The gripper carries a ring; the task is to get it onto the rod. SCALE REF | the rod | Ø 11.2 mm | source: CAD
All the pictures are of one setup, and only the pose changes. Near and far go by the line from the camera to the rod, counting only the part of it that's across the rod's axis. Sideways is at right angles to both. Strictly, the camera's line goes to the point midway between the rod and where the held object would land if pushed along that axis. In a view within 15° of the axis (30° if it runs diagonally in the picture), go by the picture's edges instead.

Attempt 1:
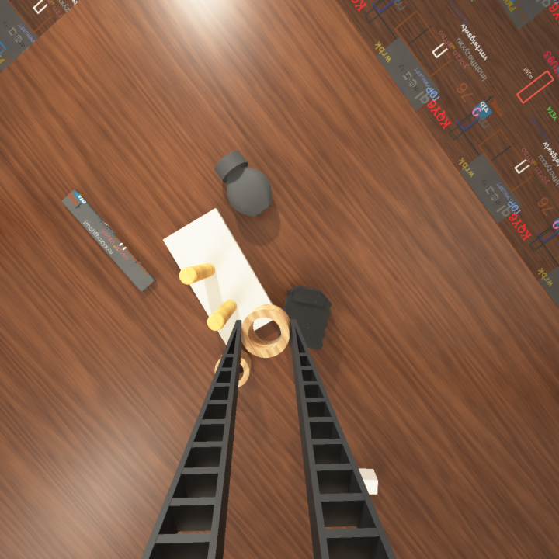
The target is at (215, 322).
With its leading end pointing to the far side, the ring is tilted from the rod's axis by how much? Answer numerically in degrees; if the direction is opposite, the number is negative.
-3
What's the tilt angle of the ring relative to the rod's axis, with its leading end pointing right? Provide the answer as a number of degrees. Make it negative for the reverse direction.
+4

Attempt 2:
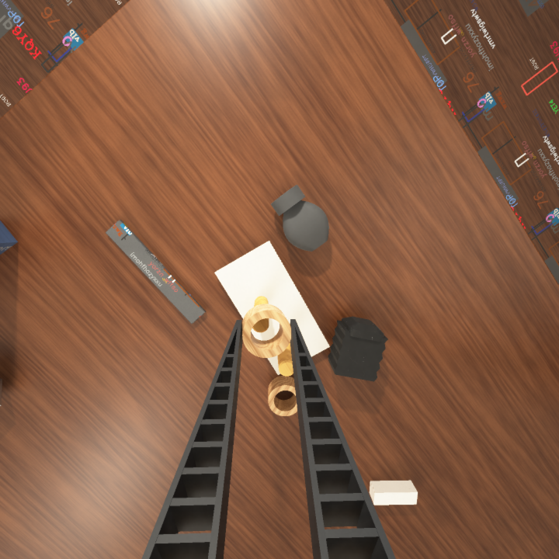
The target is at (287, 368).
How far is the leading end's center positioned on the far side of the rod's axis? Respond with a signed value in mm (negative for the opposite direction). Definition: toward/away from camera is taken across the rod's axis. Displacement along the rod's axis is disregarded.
-31
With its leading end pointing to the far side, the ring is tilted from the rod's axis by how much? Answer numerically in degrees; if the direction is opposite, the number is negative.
+1
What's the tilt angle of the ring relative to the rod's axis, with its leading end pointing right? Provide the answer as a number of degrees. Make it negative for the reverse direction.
-6

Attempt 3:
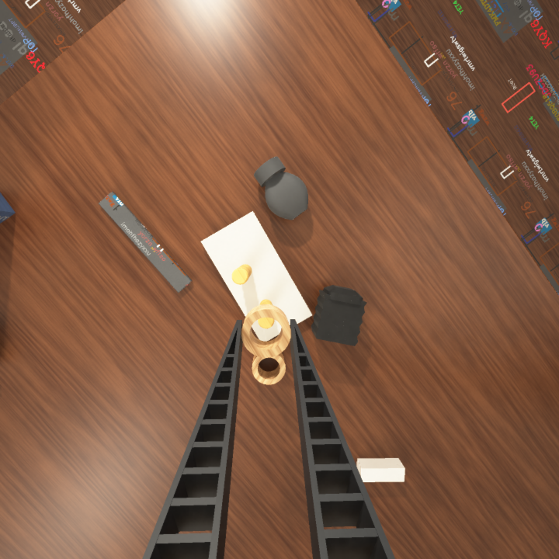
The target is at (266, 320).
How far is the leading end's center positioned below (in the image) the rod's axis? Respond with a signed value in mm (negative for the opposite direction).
0
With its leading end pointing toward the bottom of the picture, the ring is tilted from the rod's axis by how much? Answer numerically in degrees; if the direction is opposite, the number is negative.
0
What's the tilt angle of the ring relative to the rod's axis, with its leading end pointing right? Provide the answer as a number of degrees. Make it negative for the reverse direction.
0
